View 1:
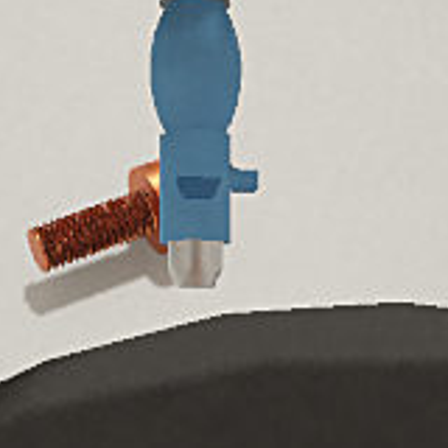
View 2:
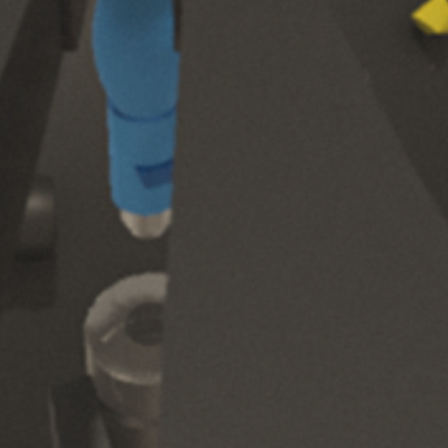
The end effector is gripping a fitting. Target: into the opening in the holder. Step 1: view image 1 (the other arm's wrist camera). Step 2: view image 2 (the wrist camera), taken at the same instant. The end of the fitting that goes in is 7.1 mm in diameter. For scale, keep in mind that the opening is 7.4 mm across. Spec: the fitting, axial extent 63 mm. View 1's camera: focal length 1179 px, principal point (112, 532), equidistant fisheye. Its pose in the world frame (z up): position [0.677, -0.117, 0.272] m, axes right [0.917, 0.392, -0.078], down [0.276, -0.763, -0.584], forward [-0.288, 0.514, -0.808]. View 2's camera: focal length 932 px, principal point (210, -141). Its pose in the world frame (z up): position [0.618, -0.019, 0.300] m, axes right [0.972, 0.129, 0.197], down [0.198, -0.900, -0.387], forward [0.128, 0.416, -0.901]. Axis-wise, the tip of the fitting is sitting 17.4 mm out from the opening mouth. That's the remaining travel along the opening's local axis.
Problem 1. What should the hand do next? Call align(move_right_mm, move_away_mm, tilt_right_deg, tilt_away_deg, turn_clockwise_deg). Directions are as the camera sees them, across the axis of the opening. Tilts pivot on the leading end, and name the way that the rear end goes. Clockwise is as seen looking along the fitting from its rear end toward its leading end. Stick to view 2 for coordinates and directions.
align(0.0, 0.0, 0, 0, 0)
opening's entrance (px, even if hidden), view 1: (195, 422)
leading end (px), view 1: (195, 287)
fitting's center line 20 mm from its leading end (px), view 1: (195, 135)
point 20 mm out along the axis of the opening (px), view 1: (195, 267)
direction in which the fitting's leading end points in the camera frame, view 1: [0.00, 0.99, 0.15]
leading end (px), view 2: (148, 225)
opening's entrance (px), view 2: (151, 323)
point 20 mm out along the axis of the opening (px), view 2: (147, 209)
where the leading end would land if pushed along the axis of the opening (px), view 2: (151, 323)
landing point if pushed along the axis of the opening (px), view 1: (195, 422)
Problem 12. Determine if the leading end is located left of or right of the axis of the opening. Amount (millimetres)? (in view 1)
0.0 mm
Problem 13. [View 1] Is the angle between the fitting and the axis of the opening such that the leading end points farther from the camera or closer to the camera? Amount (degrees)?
0°
